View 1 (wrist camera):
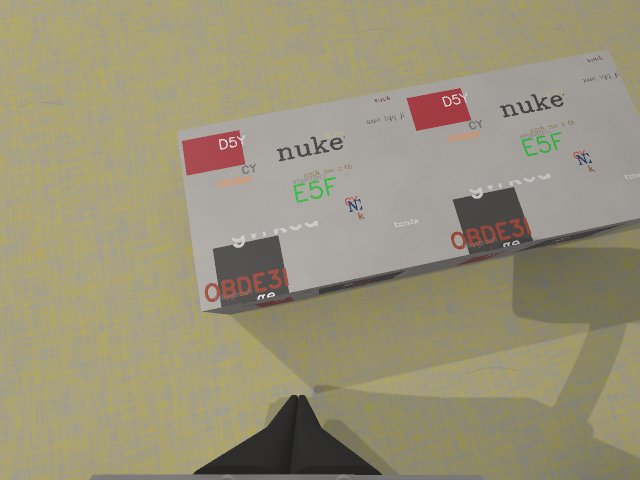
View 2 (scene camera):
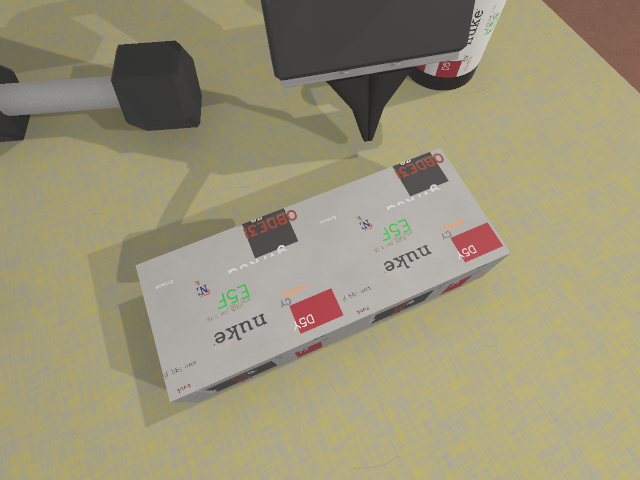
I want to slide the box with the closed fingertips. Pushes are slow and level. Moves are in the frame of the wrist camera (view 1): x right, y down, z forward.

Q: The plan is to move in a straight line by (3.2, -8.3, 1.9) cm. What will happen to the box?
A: It slides, and turns clockwise by about 15° (seen from above).

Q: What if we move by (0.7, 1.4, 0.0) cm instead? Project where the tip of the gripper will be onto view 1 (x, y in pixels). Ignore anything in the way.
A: (312, 431)

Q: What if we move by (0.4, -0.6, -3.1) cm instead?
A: (303, 424)
